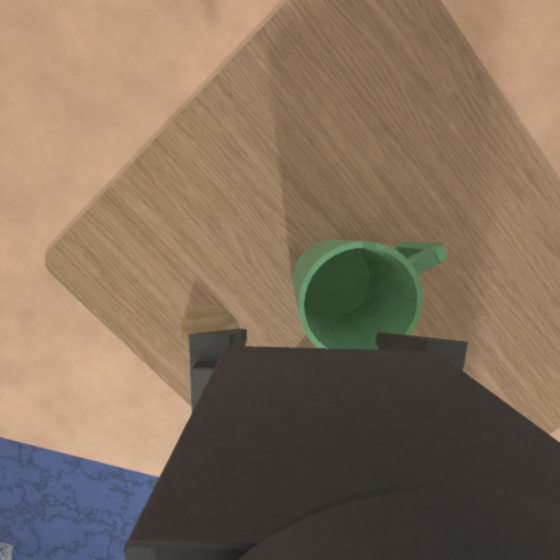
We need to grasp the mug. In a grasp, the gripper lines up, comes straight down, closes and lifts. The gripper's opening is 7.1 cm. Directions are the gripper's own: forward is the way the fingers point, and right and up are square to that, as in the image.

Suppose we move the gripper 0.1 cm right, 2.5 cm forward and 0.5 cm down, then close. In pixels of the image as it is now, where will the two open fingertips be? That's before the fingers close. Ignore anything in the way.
[253, 326] and [361, 329]

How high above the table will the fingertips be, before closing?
7.4 cm

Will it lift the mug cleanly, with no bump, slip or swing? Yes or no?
Yes
